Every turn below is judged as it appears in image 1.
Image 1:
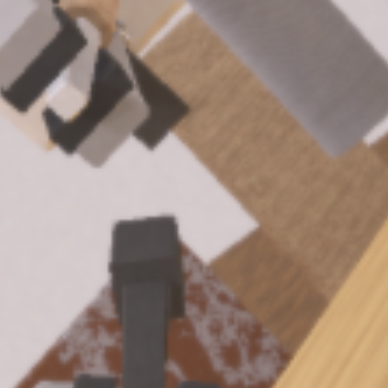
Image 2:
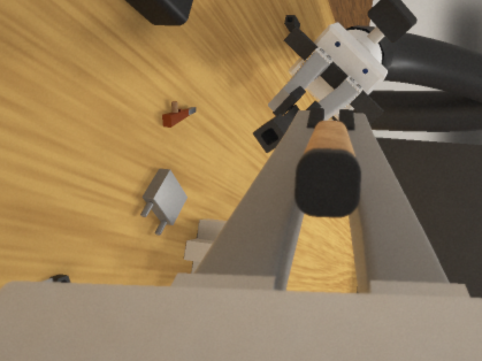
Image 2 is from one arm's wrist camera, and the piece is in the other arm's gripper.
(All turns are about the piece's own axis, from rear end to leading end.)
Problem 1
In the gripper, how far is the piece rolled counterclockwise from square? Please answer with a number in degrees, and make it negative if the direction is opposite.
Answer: +12
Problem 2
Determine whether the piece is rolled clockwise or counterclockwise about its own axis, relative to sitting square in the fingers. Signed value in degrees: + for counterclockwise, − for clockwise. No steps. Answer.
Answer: +12
